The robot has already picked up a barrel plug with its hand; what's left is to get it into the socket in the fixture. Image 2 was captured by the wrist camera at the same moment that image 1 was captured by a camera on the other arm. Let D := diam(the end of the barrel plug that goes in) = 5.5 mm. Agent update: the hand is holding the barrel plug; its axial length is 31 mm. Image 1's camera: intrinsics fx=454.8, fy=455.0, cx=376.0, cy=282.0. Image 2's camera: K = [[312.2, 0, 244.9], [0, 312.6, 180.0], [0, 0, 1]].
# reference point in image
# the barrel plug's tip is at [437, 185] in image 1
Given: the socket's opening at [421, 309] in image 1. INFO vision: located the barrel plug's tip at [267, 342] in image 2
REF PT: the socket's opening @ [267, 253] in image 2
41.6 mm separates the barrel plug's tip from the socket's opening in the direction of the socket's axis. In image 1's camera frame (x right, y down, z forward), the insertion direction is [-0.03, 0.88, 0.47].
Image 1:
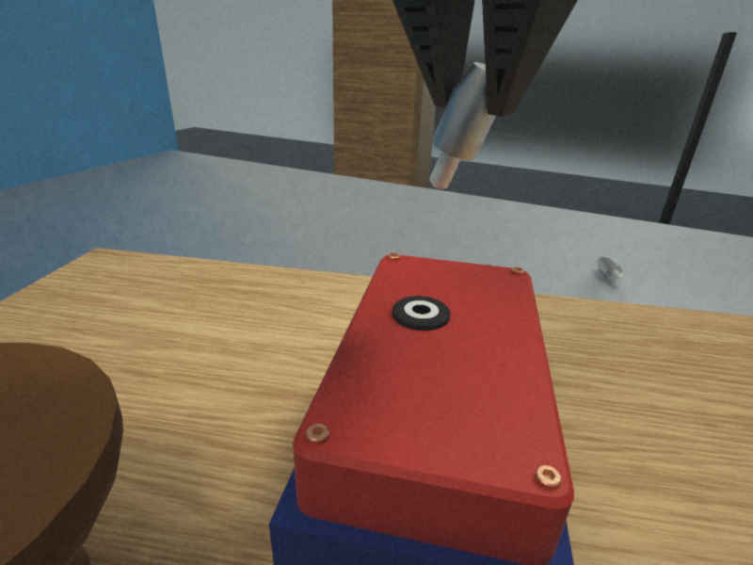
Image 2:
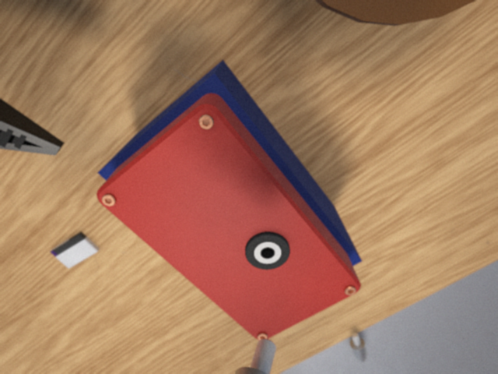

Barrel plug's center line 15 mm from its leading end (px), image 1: [460, 134]
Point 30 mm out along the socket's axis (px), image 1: [429, 221]
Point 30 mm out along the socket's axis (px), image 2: [274, 312]
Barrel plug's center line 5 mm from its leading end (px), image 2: [263, 359]
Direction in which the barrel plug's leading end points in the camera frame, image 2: [0.31, -0.50, 0.81]
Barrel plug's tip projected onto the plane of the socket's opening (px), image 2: [260, 250]
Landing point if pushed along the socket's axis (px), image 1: [425, 314]
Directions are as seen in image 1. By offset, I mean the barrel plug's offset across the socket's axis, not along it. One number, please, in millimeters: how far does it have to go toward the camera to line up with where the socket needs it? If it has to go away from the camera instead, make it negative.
-3 mm
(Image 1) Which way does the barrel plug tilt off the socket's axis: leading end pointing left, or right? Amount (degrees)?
17° left
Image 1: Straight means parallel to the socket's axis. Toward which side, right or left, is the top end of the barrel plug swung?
right
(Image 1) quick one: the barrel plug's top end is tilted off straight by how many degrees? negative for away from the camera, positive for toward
+9°
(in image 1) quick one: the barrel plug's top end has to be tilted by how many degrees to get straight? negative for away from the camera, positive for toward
-9°
